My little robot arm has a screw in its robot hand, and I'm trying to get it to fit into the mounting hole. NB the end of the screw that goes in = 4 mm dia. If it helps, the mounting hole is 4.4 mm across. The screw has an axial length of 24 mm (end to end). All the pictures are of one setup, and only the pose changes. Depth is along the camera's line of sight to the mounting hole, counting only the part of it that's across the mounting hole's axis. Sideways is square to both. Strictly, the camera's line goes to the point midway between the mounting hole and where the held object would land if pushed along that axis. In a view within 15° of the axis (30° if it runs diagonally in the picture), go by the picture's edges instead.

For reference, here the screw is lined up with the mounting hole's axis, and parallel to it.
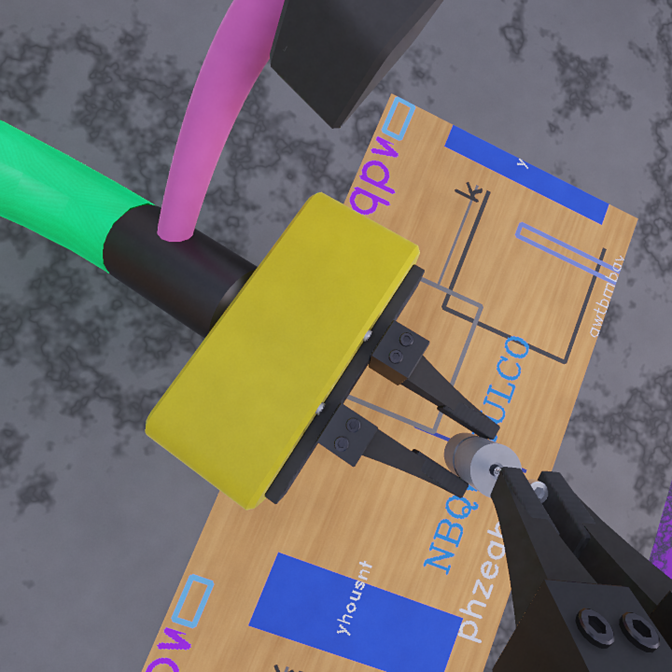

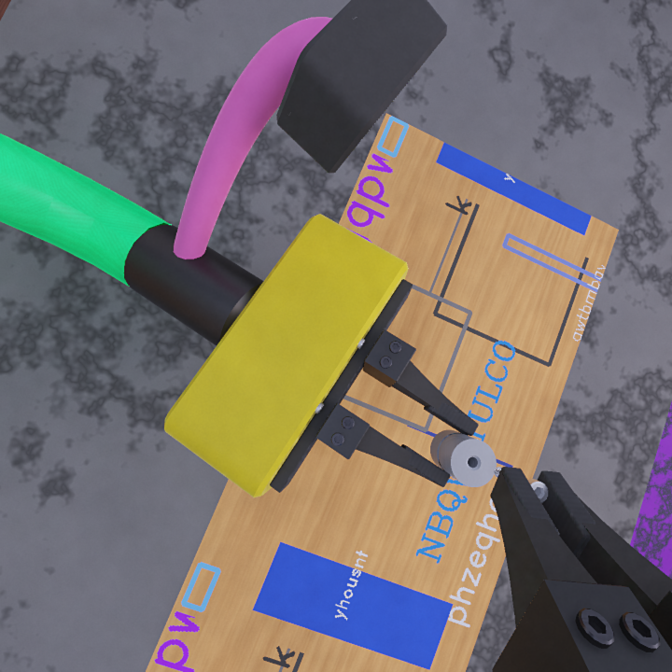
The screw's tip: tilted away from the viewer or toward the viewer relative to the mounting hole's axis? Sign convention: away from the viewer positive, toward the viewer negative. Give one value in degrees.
0

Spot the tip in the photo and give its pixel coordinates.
(498, 472)

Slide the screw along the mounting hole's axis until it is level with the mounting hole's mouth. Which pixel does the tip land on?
(474, 459)

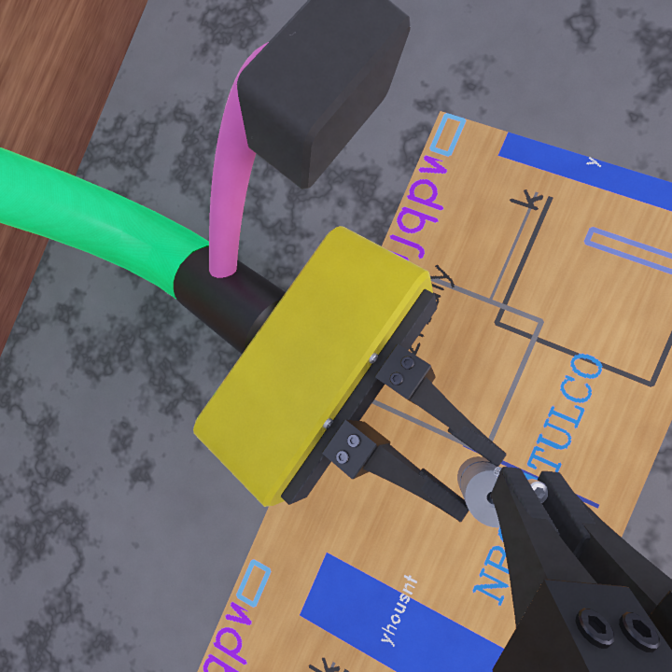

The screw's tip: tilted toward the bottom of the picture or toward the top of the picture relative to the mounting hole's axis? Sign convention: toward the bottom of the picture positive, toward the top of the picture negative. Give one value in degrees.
-1

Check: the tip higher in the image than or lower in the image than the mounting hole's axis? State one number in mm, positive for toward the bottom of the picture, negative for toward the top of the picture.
-9.6

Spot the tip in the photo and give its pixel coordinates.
(498, 472)

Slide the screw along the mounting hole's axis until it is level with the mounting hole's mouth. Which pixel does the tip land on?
(498, 471)

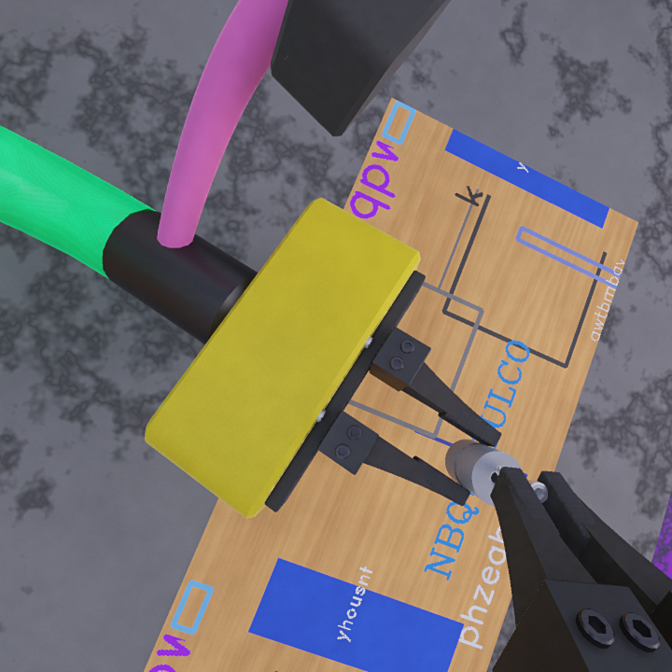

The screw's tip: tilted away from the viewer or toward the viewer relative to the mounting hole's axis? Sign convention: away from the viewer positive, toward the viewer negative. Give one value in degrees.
1

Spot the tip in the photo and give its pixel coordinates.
(500, 470)

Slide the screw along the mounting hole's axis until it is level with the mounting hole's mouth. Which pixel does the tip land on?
(498, 469)

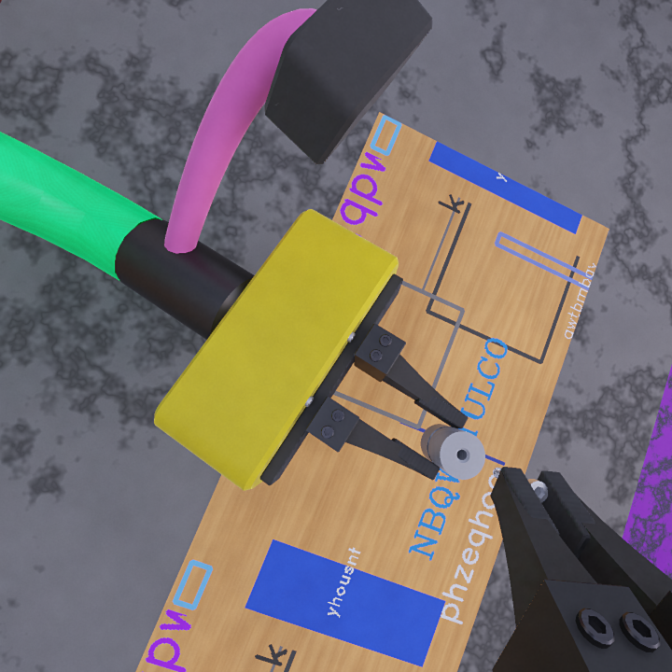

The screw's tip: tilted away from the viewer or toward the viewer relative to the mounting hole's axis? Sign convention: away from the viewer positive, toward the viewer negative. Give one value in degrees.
0

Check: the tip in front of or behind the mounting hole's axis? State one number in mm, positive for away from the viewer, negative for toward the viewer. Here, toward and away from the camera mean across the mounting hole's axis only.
4.4

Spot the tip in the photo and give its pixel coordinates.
(497, 472)

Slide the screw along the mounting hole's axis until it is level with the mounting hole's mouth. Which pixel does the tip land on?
(472, 459)

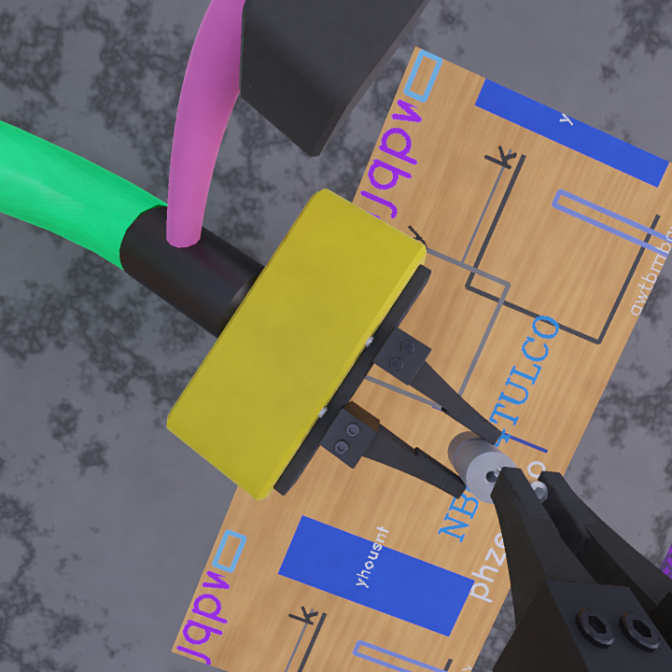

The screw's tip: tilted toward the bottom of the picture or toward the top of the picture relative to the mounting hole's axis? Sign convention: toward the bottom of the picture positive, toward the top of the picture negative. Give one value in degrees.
8

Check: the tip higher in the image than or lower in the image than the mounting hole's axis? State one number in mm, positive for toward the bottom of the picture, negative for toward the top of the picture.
-3.9

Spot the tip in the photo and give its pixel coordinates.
(498, 472)

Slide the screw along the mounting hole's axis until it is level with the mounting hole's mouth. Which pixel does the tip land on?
(494, 467)

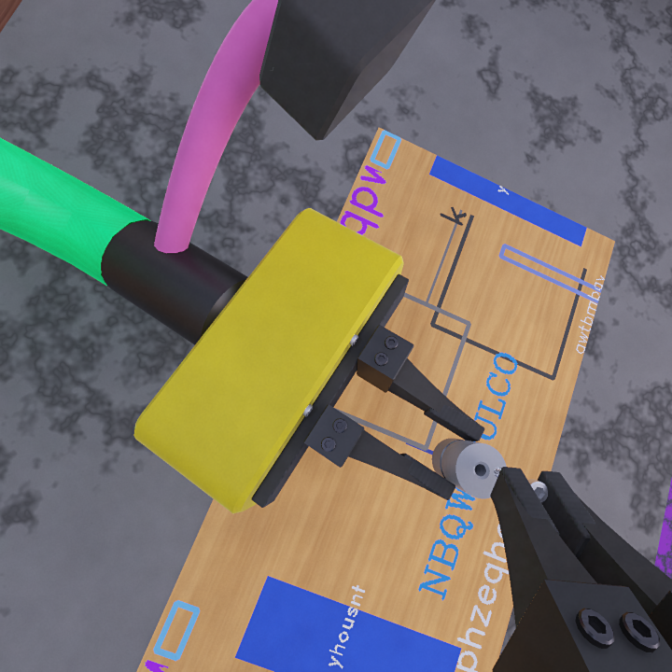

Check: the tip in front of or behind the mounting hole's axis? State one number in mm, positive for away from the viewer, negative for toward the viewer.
4.5

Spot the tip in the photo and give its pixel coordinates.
(498, 472)

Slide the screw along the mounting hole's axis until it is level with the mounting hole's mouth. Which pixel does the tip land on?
(493, 470)

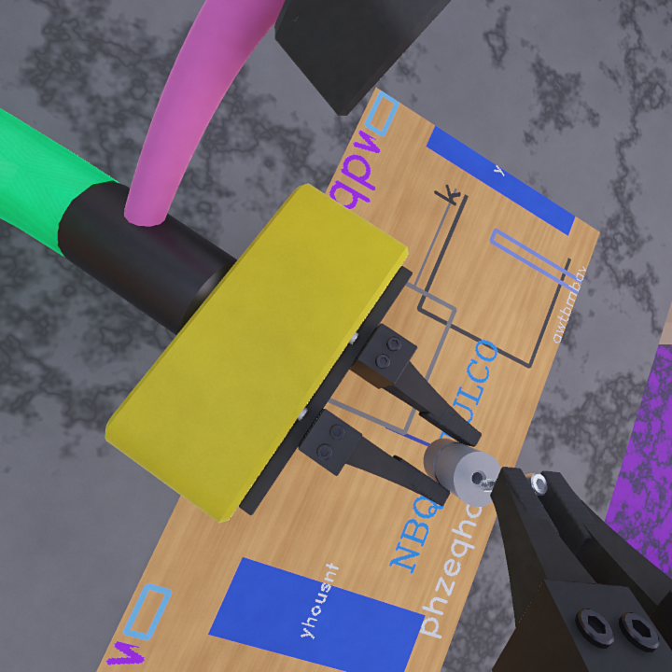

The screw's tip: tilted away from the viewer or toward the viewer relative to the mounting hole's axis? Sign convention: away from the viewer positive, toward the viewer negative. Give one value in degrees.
-3

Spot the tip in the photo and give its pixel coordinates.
(484, 485)

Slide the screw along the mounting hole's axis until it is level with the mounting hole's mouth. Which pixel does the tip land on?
(478, 482)
